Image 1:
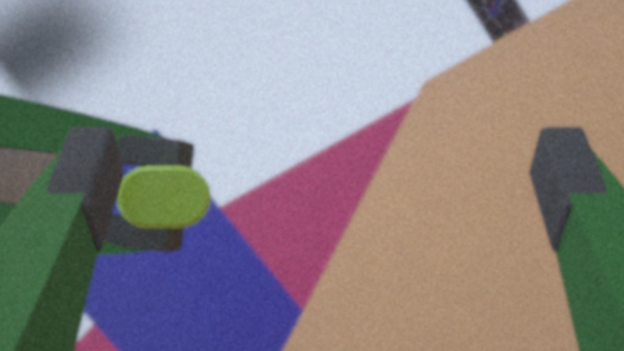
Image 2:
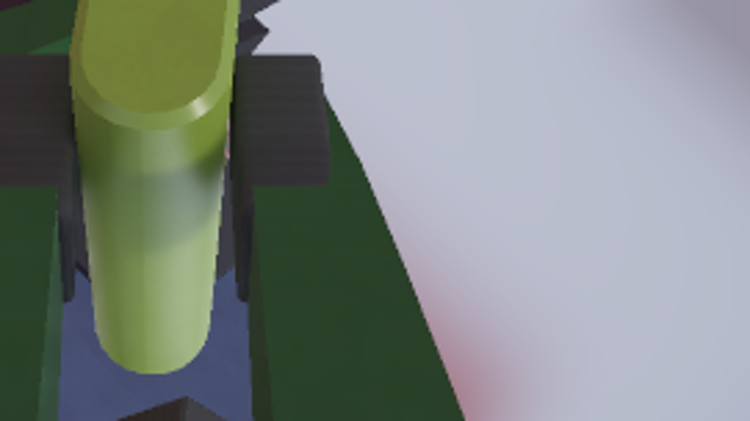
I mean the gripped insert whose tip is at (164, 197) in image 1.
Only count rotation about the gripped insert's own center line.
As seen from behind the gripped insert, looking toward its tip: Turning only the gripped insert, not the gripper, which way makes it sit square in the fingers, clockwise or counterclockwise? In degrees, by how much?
counterclockwise, 7°
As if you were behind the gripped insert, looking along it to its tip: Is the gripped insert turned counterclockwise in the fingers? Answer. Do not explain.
no
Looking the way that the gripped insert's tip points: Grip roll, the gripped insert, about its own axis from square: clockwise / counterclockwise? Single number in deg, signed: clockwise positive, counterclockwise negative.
7
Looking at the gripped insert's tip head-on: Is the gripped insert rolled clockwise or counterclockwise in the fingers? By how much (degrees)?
counterclockwise, 7°
